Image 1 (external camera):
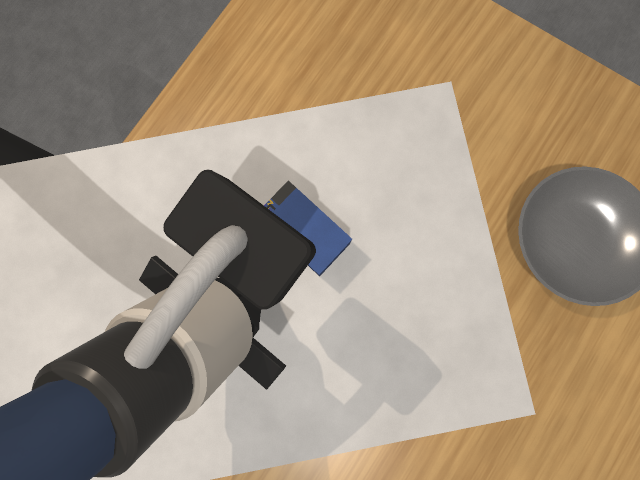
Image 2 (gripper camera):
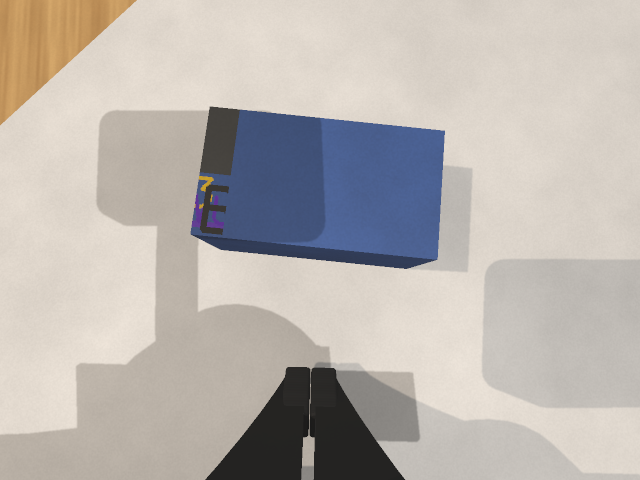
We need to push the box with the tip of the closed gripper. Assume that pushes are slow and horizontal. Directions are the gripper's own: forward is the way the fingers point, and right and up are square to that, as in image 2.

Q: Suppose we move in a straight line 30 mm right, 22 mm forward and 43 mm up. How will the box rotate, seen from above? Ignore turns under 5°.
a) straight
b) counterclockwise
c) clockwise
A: b

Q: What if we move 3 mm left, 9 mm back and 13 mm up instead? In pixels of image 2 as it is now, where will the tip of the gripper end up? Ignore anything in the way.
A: [302, 360]
